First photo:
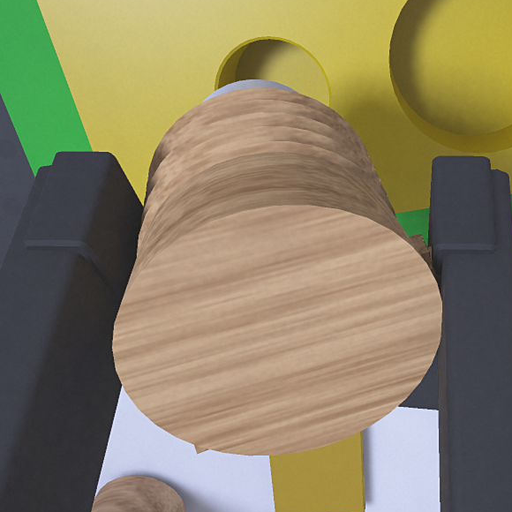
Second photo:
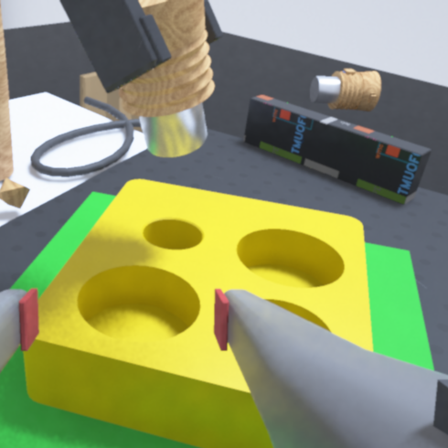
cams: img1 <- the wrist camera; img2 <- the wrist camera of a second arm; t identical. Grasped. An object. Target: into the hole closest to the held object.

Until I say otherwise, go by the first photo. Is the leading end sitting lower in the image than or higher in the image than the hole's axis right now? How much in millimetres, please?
lower, 0.4 mm
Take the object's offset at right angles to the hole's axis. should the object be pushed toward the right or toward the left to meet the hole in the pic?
toward the left
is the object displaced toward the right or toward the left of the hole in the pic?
toward the right
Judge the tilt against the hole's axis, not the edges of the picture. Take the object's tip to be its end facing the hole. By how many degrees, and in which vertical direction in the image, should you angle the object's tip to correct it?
11° down
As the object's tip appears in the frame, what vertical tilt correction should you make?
Tip tilted down
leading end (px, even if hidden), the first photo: (258, 142)
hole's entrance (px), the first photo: (273, 97)
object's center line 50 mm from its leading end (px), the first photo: (282, 303)
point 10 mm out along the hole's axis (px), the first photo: (266, 104)
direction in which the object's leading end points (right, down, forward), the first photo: [-0.26, -0.55, 0.79]
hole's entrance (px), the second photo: (172, 232)
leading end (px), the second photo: (176, 141)
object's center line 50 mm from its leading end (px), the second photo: (151, 14)
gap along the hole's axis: 45.7 mm
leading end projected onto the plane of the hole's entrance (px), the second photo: (168, 237)
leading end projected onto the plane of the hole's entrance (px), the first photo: (291, 98)
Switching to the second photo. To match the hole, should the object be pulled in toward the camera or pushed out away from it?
Pushed out
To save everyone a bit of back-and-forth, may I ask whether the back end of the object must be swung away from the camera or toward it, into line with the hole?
Away
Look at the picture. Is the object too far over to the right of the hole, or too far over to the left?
left
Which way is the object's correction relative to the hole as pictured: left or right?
Right
